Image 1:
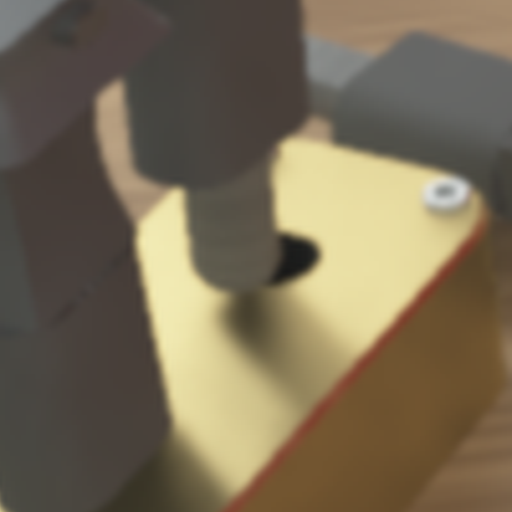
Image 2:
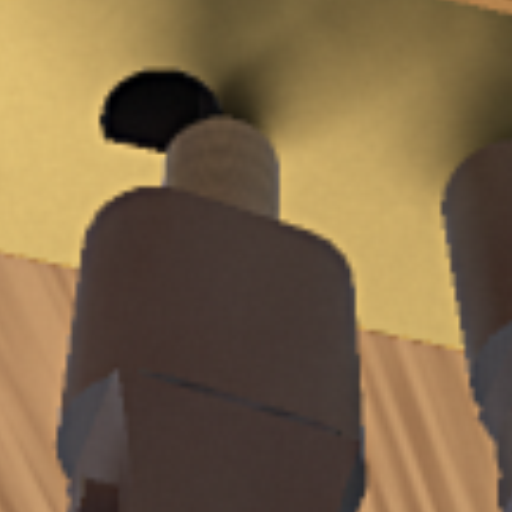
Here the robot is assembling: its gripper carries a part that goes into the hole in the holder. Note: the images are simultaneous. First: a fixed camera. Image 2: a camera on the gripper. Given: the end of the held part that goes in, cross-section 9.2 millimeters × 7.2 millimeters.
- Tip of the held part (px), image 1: [235, 272]
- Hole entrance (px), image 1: [274, 258]
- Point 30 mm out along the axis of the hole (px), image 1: [230, 6]
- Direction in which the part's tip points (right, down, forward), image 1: [-0.08, 0.78, 0.62]
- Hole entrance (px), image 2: [161, 121]
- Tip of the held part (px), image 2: [221, 157]
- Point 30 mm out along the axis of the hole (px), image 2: [156, 366]
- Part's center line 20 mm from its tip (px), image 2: [217, 302]
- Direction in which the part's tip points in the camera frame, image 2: [0.04, -0.56, 0.83]
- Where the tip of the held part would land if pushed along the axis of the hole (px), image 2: [221, 145]
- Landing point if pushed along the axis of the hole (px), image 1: [237, 285]

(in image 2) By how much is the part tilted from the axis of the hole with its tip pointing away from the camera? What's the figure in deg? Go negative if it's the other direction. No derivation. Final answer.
+3

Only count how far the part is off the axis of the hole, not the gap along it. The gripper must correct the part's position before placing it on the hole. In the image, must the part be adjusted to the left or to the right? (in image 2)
To the left

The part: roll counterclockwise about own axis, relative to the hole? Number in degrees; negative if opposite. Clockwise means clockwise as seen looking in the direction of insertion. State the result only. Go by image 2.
-5

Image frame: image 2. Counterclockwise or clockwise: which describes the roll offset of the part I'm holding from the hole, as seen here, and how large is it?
Clockwise, 5°.

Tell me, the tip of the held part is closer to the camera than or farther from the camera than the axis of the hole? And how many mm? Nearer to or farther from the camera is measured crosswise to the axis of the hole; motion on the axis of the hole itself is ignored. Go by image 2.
2.3 mm farther

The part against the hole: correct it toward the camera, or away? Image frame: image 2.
toward the camera

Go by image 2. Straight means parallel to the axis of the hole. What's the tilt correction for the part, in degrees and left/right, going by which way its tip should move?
2° left

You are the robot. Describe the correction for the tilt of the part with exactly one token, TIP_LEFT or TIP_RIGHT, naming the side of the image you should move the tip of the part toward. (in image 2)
TIP_LEFT

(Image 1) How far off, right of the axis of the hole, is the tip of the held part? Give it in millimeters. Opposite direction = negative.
-4.0
